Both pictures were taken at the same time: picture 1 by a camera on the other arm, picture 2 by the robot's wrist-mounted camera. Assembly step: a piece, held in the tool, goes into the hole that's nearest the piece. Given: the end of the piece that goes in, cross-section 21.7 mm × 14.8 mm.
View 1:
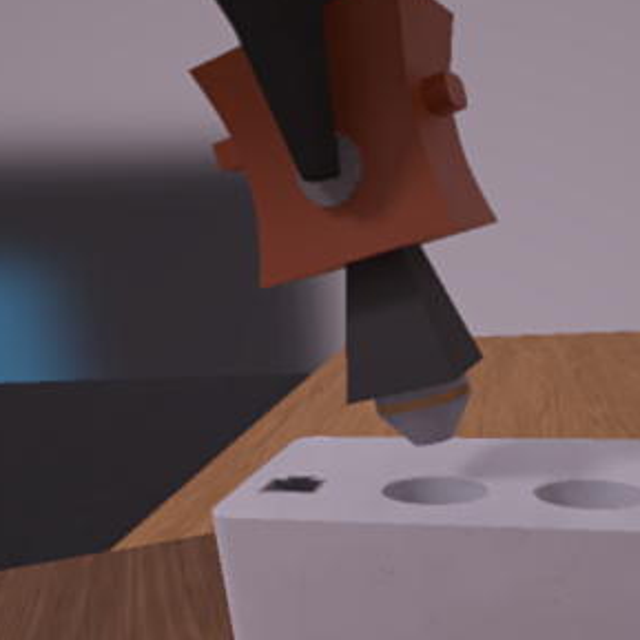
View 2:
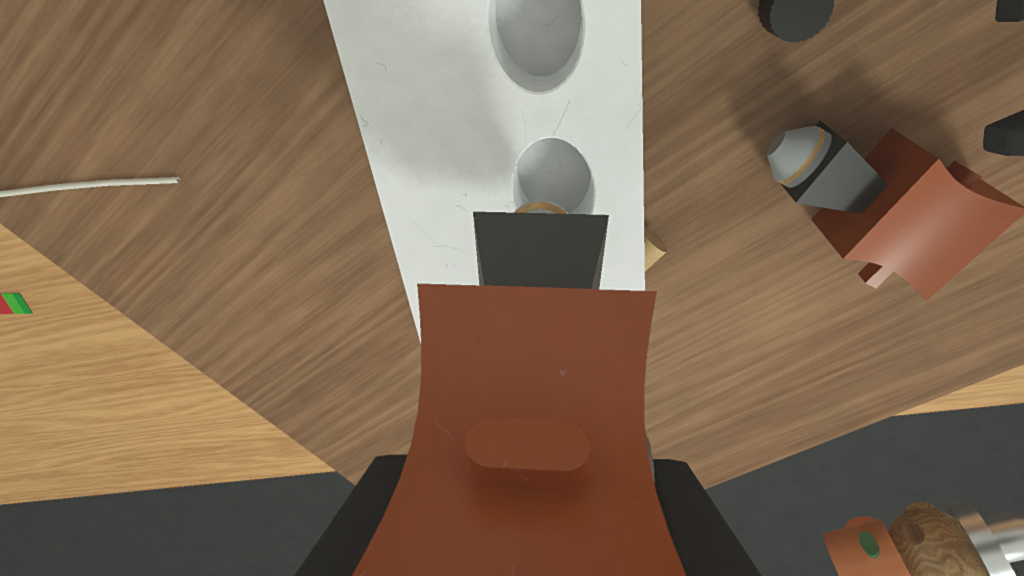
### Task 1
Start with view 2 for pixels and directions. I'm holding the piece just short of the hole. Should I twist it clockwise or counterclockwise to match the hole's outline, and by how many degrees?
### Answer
Counterclockwise, 7.6 degrees.
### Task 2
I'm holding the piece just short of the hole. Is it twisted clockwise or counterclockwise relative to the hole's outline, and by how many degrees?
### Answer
Clockwise, 7.6 degrees.
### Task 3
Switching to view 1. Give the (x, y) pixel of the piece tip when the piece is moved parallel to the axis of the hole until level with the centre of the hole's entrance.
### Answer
(435, 485)
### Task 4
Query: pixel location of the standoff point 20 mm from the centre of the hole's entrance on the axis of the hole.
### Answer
(432, 402)
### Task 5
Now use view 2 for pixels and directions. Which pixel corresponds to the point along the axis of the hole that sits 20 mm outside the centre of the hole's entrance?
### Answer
(551, 235)
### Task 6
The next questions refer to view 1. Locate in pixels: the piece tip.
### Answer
(433, 440)
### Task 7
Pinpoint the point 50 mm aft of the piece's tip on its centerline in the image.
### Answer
(370, 204)
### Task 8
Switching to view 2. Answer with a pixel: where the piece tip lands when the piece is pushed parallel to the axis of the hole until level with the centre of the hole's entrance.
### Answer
(543, 196)
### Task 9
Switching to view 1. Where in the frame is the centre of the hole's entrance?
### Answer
(436, 489)
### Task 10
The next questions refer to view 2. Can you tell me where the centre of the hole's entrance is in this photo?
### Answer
(553, 193)
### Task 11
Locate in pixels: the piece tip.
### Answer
(541, 217)
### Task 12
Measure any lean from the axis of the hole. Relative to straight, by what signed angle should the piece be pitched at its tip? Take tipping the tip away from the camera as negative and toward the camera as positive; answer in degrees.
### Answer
-12.8°
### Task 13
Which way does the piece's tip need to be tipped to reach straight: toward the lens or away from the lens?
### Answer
Away from the lens, by 12.8°.
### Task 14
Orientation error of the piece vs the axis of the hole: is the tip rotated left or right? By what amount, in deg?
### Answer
Left, 0.7°
